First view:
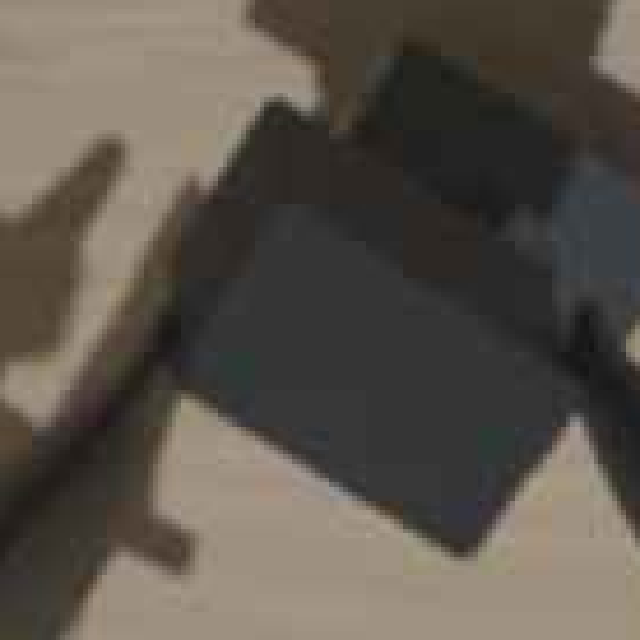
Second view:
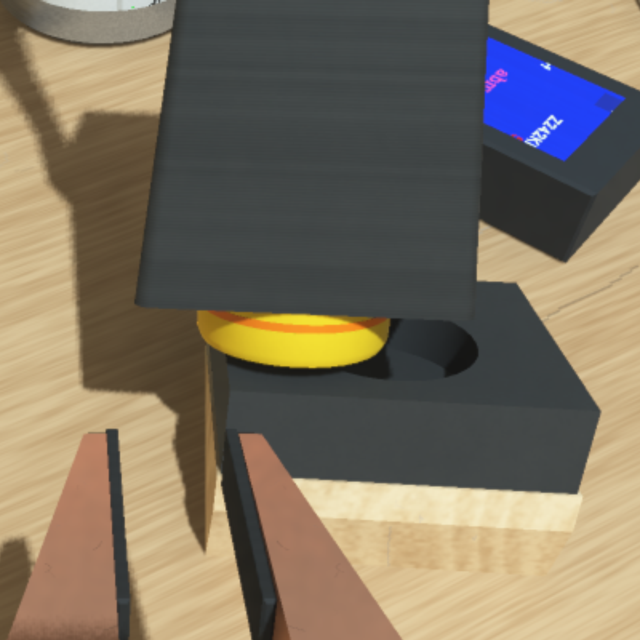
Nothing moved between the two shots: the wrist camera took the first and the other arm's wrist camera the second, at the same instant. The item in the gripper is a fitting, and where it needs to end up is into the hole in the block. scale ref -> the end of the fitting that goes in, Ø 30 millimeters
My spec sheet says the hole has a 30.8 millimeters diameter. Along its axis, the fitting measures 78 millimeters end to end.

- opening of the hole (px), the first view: [457, 277]
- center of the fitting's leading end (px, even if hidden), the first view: [356, 257]
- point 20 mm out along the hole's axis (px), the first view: [466, 317]
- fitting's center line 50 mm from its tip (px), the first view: [368, 327]
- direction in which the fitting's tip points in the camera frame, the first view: [-0.01, -0.18, 0.98]
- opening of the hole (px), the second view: [381, 337]
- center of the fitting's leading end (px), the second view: [290, 336]
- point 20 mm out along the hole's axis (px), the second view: [402, 221]
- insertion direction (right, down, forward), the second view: [-0.03, 0.86, 0.50]
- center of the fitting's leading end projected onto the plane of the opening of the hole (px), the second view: [289, 345]
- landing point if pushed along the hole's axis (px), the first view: [356, 254]
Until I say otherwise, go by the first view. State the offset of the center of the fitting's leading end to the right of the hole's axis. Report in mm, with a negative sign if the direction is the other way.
-15
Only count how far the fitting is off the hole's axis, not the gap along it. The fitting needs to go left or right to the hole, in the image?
Right
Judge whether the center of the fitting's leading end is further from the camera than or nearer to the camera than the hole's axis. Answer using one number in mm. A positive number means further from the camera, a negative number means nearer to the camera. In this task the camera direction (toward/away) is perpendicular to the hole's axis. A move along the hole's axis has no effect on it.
-5
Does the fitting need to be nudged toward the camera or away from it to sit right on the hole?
Away from it
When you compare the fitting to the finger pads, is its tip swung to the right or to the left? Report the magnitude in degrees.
left, 2°
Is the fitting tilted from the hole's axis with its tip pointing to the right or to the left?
left
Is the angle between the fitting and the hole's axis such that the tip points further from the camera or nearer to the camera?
further
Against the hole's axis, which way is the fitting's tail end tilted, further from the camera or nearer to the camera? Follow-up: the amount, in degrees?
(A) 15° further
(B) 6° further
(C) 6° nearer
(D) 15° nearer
C
